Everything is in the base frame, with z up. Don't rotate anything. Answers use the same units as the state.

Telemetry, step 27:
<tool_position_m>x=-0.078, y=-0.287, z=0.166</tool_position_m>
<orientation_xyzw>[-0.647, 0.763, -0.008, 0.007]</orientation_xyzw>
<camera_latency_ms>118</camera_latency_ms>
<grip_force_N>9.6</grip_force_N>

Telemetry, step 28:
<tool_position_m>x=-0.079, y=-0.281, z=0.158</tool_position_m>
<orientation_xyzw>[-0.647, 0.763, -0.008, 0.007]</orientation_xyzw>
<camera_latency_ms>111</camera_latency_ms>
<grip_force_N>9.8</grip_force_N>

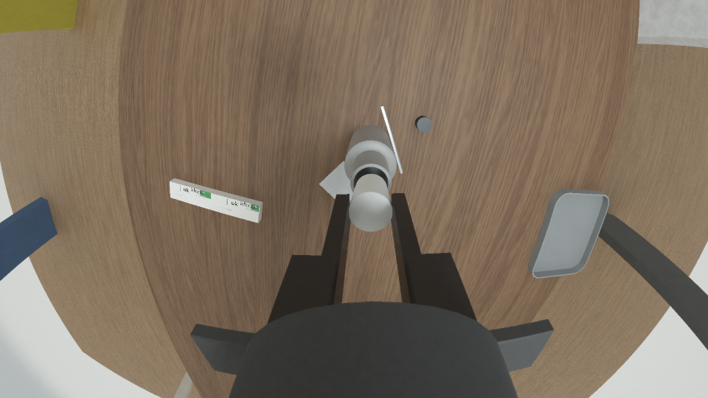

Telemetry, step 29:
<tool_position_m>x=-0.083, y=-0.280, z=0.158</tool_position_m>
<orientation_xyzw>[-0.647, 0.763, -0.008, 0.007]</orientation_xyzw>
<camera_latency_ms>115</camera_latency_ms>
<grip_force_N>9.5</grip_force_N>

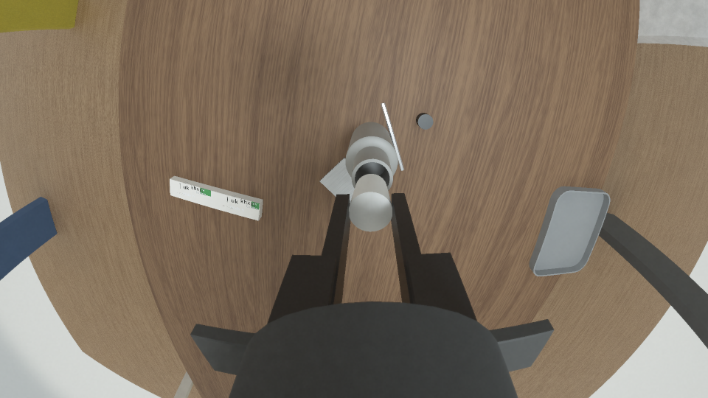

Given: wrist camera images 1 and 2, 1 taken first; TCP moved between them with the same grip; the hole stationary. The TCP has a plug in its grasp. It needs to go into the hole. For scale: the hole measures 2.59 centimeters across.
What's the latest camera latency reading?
115 ms
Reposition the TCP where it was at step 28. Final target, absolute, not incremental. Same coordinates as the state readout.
x=-0.079, y=-0.281, z=0.158
